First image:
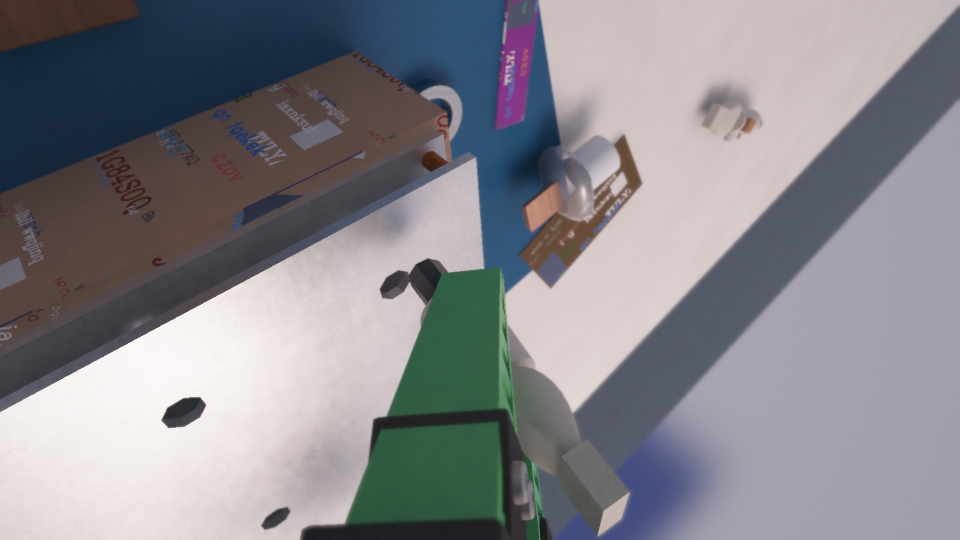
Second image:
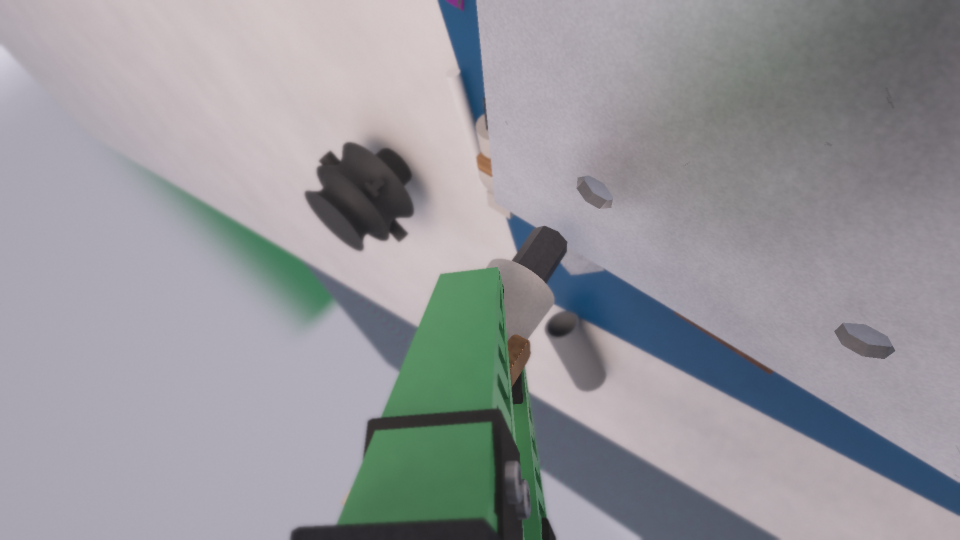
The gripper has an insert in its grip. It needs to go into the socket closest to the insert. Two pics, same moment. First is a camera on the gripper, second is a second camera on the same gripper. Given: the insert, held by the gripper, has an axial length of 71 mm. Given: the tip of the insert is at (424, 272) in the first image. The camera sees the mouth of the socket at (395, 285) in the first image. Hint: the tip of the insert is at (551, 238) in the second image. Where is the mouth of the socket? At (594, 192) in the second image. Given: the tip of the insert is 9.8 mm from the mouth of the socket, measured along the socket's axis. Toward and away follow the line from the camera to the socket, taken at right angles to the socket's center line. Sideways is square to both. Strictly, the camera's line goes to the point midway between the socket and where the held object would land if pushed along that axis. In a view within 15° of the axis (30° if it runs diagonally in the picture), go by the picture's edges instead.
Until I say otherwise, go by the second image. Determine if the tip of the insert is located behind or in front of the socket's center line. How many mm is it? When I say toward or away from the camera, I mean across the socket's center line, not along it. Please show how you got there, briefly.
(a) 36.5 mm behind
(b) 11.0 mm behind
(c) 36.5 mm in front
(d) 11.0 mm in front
The second image: tip at (551, 238), socket at (594, 192)
The first image: tip at (424, 272), socket at (395, 285)
Let g be the gap along the axis, d the offset away from the second image's camera, and s the offset to the right in the second image
s ≈ -0.5 mm
In the second image it looks 14.3 mm out along the axis: 0.83 g + 0.55 d = 14.3
In the first image it looks 2.7 mm out along the axis: 0.78 g - 0.48 d - 0.4 s = 2.7
Solving: g = 10.0 mm, d = 11.0 mm
Answer: b
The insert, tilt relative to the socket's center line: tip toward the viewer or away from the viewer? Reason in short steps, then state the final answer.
Tip at (551, 238)
20 mm back along its center line: (506, 305)
If it were straight, that would be at (497, 299)
The difference has a component of 1.4 px toward the viewer
At about 1.54 px/mm, that's 1.4 / 1.54 = 0.9 mm
Its back end leans asin(0.9 / 20) = 3° that way, so its tip points away from the viewer
Answer: away
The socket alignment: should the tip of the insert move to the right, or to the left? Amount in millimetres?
right, 0.5 mm
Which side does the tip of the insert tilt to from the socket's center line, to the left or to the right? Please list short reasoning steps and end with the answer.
Tip at (551, 238)
20 mm back along its center line: (506, 305)
If it were straight, that would be at (497, 299)
The difference has a component of 10.3 px to the right
At about 4.58 px/mm, that's 10.3 / 4.58 = 2.2 mm
Its back end leans asin(2.2 / 20) = 6° that way, so its tip points to the left
Answer: left
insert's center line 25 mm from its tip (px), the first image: (477, 340)
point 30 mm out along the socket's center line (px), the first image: (463, 355)
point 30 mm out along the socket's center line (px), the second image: (510, 288)
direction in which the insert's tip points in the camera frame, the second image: [0.53, -0.74, 0.40]
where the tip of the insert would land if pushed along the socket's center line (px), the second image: (575, 211)
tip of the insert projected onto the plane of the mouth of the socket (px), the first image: (402, 251)
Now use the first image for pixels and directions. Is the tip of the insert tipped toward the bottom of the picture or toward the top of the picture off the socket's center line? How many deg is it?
up, 7°
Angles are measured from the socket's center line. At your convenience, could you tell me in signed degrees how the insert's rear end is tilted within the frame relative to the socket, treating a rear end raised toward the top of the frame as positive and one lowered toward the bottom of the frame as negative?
-7°
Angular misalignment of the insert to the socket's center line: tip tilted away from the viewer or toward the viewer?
away
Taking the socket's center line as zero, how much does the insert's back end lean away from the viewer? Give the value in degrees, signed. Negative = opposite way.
-2
